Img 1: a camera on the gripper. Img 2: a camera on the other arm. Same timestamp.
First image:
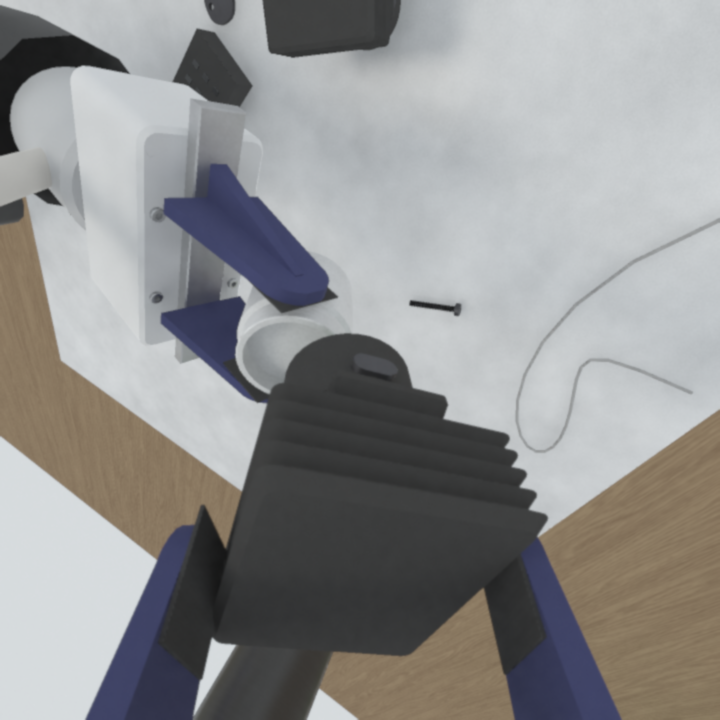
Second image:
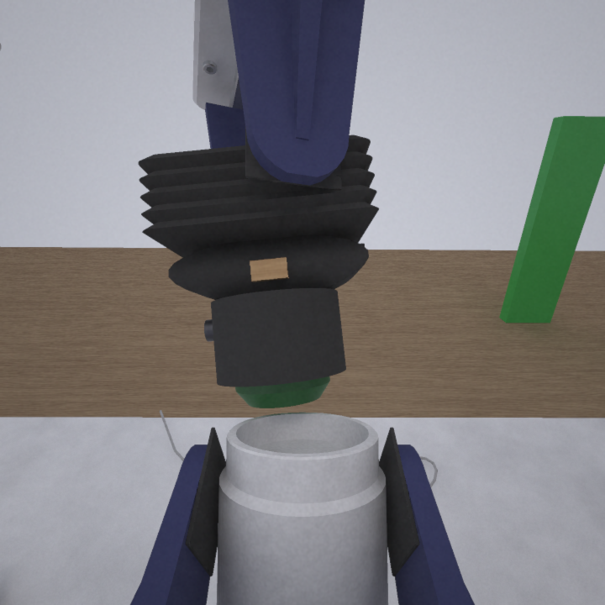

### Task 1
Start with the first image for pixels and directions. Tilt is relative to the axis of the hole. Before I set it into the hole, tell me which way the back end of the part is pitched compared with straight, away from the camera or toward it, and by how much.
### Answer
Toward the camera by 6°

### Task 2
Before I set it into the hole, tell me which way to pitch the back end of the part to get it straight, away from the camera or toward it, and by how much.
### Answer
Away from the camera by 6°

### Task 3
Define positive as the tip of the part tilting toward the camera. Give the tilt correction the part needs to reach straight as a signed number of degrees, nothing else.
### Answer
6

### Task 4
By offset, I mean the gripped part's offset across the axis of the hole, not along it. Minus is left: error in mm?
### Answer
17.5 mm

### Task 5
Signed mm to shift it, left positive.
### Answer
17.5 mm

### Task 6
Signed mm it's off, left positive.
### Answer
-17.5 mm
